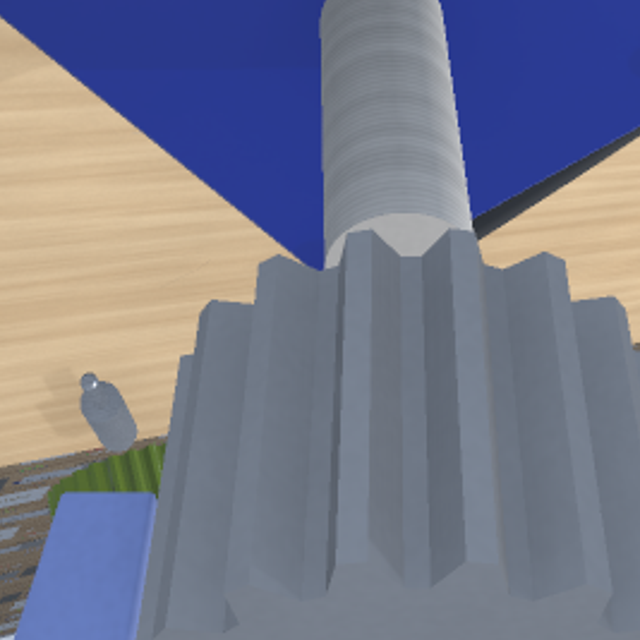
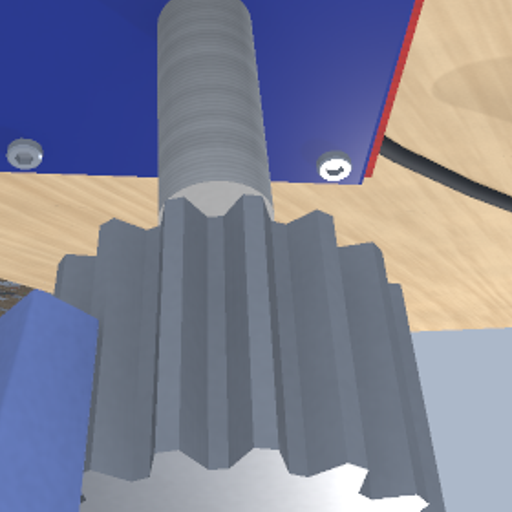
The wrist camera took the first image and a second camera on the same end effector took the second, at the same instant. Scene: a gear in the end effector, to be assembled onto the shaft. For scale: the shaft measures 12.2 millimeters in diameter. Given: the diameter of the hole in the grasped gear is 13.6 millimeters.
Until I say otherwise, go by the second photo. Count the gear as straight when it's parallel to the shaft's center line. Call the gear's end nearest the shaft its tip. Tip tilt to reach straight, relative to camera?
2° toward the camera.
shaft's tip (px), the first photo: (400, 266)
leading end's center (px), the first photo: (412, 390)
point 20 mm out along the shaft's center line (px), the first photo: (418, 487)
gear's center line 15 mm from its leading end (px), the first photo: (416, 584)
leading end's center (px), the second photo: (223, 318)
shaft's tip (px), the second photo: (216, 220)
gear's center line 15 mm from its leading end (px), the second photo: (226, 466)
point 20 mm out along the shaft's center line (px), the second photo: (226, 393)
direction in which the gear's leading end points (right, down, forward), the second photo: [0.01, -0.63, 0.77]
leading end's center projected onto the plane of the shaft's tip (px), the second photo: (217, 220)
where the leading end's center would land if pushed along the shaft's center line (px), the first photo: (402, 266)
